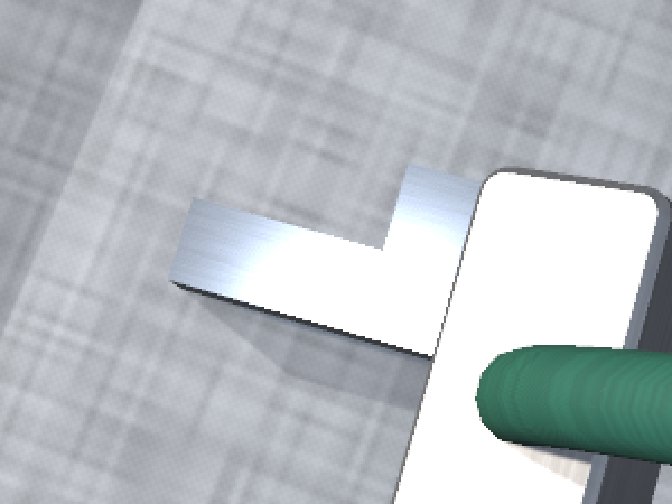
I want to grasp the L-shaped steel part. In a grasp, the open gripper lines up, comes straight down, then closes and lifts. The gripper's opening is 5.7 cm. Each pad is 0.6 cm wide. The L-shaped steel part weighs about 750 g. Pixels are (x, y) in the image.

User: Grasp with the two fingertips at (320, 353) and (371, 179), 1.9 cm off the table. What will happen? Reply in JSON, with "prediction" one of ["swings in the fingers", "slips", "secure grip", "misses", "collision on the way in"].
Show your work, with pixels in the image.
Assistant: Way in: clear.
The fingers overlap it by 1.2 cm from their tips.
Width at the pads: 2.6 cm
Once gripped, the pads press on it head-on.
Weight: about 750 g
Center of mass: (348, 268), 0.7 cm horizontally from the middle of where it's gripped
The pads can hold that.
Answer: {"prediction": "secure grip"}
